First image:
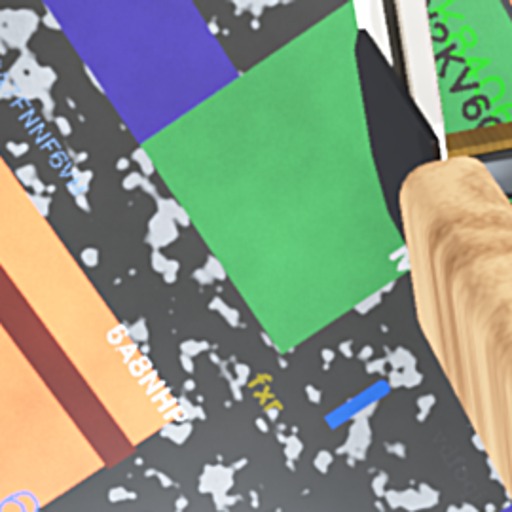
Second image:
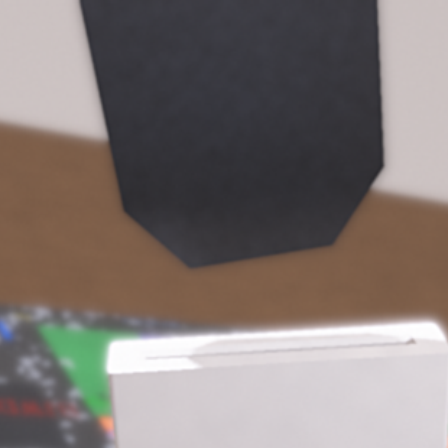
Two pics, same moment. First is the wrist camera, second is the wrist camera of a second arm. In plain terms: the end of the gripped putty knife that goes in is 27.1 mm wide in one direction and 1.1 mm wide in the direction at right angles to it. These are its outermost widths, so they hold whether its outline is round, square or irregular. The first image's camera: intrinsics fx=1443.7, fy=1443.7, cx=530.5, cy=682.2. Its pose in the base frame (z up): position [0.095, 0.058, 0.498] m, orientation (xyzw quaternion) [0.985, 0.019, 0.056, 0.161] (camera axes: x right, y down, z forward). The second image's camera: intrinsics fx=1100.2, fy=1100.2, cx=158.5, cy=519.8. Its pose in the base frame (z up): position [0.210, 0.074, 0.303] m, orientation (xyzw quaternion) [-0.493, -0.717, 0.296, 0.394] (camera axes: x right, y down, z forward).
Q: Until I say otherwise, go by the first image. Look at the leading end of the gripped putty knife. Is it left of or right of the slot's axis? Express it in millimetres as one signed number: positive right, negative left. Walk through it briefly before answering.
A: Tip at [364, 102], slot at [400, 73]
Gap along the axis ≈ 8.3 mm
Pushed straight in, it lands at [365, 85]
Its miss has a component of 35.1 px left
Scale that way ≈ 6.66 px/mm
Offset = 35.1 / 6.66 = 5.3 mm
Final answer: -5.3

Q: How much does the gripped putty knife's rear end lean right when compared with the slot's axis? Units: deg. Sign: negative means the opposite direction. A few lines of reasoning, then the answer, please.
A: Tip at [364, 102]
50 mm back along its center line: [458, 258]
If it were straight, that would be at [359, 232]
The difference has a component of 98.7 px right
At about 8.26 px/mm, that's 98.7 / 8.26 = 11.9 mm
Its rear end leans asin(11.9 / 50) = 14° that way, so its tip points left
Final answer: 14

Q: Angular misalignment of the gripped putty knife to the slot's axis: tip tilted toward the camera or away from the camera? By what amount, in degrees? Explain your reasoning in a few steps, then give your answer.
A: Tip at [364, 102]
50 mm back along its center line: [458, 258]
If it were straight, that would be at [359, 232]
The difference has a component of 27.2 px away from the camera
At about 7.98 px/mm, that's 27.2 / 7.98 = 3.4 mm
Its rear end leans asin(3.4 / 50) = 4° that way, so its tip points toward the camera
Final answer: Toward, 4°

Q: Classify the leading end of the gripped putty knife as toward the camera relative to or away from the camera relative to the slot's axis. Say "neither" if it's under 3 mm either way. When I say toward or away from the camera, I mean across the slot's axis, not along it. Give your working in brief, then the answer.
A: The first image: tip at [364, 102], slot at [400, 73]
The second image: tip at [260, 257], slot at [275, 347]
Let g be the gap along the axis, d the offset away from the first image's camera, and s the offset to the right in the first image
s ≈ -5.3 mm
In the first image it looks 4.0 mm out along the axis: 0.27 g + 0.96 d + 0.04 s = 4.0
In the second image it looks 9.6 mm out along the axis: 0.94 g + 0.03 d - 0.33 s = 9.6
Solving: g = 8.3 mm, d = 2.1 mm
Final answer: neither
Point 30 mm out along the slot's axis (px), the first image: [402, 139]
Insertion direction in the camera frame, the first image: [-0.08, -0.62, 0.78]
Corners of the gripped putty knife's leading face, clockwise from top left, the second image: [190, 267], [331, 244], [332, 246], [191, 269]
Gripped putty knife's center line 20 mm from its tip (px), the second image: [237, 69]
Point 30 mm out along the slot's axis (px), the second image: [271, 41]
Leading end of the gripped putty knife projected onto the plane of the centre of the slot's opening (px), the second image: [262, 331]

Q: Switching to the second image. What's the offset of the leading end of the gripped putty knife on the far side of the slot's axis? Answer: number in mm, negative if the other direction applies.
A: 5.4

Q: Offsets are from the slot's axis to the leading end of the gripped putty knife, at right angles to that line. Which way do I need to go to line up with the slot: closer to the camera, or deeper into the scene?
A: Closer to the camera.
